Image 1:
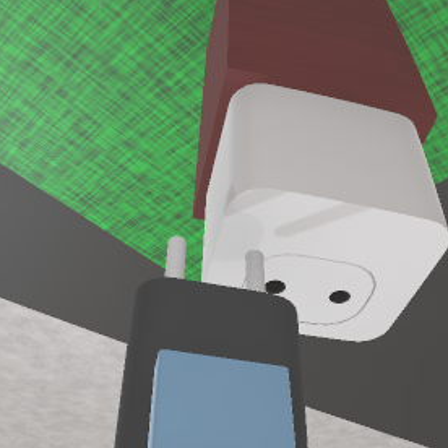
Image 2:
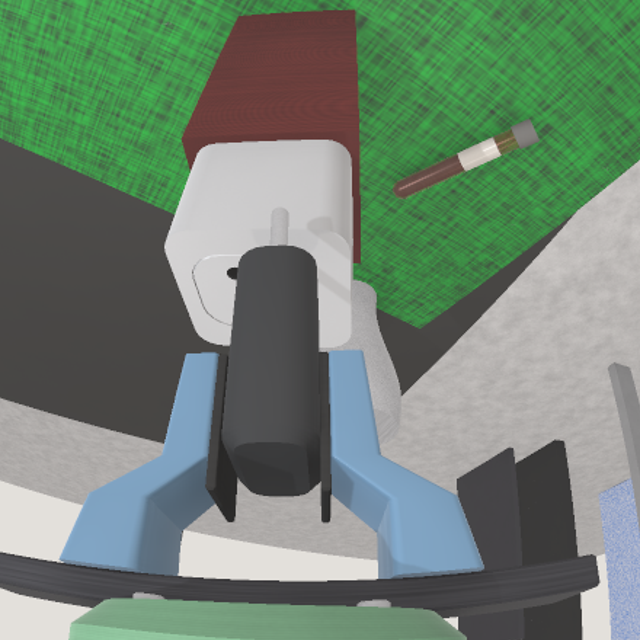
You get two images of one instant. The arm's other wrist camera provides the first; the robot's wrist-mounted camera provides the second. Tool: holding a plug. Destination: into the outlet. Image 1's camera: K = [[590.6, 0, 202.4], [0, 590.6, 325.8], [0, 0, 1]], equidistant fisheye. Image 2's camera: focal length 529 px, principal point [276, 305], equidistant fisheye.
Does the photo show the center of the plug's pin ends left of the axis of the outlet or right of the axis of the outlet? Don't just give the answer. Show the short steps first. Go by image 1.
Tip at [216, 247], outlet at [307, 292]
Gap along the axis ≈ 4.3 mm
Pushed straight in, it lands at [216, 234]
Its miss has a component of 89.5 px left
Scale that way ≈ 3.84 px/mm
Offset = 89.5 / 3.84 = 23.3 mm
Answer: left

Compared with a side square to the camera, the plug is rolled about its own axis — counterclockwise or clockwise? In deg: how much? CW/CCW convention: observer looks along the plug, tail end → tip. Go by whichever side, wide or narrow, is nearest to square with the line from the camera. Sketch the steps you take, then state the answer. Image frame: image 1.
Across its tip, its midline runs from [168, 239] to [262, 255]
Square to the camera, that would run from [168, 246] to [264, 249]
So it's rolled about 12° clockwise
Answer: 12 degrees clockwise

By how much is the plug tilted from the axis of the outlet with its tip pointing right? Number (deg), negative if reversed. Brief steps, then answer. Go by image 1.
Tip at [216, 247]
30 mm back along its center line: [214, 348]
If it were straight, that would be at [211, 354]
The difference has a component of 3.3 px right
At about 4.75 px/mm, that's 3.3 / 4.75 = 0.7 mm
Its tail end leans asin(0.7 / 30) = 1° that way, so its tip points left
Answer: -1

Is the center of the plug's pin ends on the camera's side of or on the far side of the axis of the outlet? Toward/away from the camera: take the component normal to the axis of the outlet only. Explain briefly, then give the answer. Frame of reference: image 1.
Image 1: tip at [216, 247], outlet at [307, 292]
Image 2: tip at [282, 238], outlet at [241, 293]
Let g be the gap along the axis, d the offset away from image 1's camera, and s the offset to the right in image 1
s ≈ -23.3 mm
In image 1 it looks -12.3 mm out along the axis: 0.8 g + 0.6 d + 0.05 s = -12.3
In image 2 it looks 8.1 mm across the axis (right is positive): -0.85 d + 0.53 s = 8.1
Solving: g = 4.1 mm, d = -24.1 mm
Answer: camera's side

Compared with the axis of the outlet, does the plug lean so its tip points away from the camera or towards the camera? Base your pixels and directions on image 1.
away

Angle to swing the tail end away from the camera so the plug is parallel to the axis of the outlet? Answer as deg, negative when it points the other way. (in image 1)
4

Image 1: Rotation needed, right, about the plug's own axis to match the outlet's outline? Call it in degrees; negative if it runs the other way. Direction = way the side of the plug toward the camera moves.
-2

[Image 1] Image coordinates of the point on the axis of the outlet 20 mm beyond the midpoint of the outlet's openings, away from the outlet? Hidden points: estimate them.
[312, 354]

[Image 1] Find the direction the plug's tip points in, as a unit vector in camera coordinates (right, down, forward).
[0.03, -0.78, 0.62]

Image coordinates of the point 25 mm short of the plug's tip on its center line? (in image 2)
[280, 311]

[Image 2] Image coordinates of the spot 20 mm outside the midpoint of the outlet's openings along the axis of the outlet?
[231, 345]

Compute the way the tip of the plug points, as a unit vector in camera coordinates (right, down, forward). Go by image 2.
[0.03, -0.78, 0.62]

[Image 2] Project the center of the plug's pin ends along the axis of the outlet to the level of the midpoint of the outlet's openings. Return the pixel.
[284, 227]

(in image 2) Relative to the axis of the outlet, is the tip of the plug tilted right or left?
left

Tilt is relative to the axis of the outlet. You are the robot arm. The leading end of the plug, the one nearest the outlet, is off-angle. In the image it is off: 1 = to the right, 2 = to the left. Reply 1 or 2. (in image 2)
2
